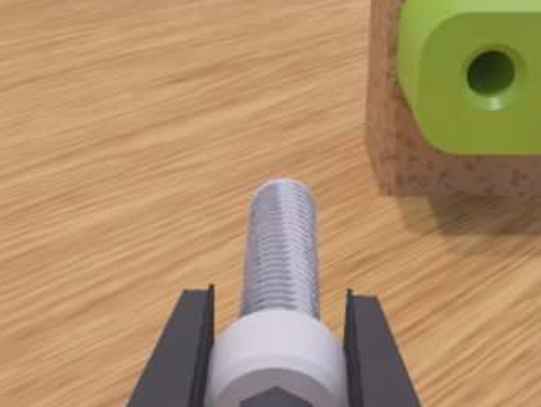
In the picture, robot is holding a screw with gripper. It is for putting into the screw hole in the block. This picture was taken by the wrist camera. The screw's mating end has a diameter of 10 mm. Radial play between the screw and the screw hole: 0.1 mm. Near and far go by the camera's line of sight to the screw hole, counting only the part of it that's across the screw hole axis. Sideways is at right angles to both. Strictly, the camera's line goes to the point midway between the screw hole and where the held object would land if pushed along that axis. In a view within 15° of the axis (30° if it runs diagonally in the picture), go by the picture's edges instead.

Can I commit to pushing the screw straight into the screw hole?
Not yet. Tilt the screw's back end 3 degrees right, pivoting on its tip. Shift the screw 41.3 mm right and 18.2 mm away from the camera. Then guide it straight in.
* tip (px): (283, 207)
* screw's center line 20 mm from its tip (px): (281, 274)
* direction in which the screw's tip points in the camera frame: [0.00, -0.50, 0.87]
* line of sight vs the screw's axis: 26 degrees
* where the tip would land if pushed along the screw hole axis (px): (274, 76)
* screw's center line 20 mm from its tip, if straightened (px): (287, 269)
